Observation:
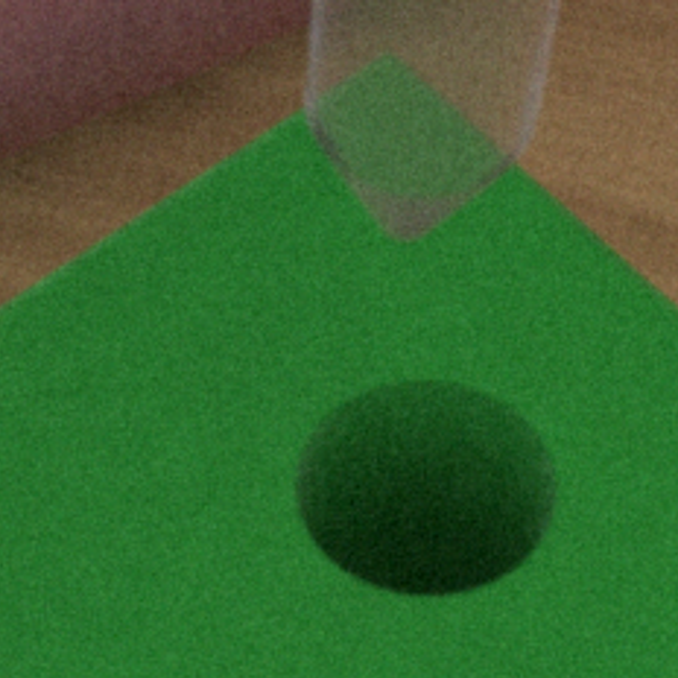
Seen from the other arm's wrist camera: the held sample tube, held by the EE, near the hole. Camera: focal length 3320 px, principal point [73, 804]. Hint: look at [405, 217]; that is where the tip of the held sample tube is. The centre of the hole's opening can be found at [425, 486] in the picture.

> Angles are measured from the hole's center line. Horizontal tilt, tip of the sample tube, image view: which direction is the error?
Left
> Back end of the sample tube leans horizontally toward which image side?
Right
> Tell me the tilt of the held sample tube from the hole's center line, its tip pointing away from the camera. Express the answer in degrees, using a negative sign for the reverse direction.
5
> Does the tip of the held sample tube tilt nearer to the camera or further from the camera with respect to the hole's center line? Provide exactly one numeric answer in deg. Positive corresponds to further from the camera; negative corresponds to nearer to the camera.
5
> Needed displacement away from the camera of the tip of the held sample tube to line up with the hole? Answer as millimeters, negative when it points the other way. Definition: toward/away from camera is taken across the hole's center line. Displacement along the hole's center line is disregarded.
0.9
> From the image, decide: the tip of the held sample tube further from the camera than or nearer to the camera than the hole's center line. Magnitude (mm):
Nearer, 0.9 mm
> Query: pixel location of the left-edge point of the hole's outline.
[295, 477]
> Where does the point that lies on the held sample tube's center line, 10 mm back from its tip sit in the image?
[424, 81]
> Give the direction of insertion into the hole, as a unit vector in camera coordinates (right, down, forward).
[0.05, 0.48, 0.88]
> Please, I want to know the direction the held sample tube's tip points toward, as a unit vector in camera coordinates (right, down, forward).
[0.01, 0.40, 0.92]
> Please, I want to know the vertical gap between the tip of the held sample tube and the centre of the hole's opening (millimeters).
21.9 mm
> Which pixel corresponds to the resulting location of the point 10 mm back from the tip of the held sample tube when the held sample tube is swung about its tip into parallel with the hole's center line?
[415, 63]
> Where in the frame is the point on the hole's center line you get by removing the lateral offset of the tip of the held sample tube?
[449, 204]
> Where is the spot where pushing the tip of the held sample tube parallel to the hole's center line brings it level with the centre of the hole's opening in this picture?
[386, 498]
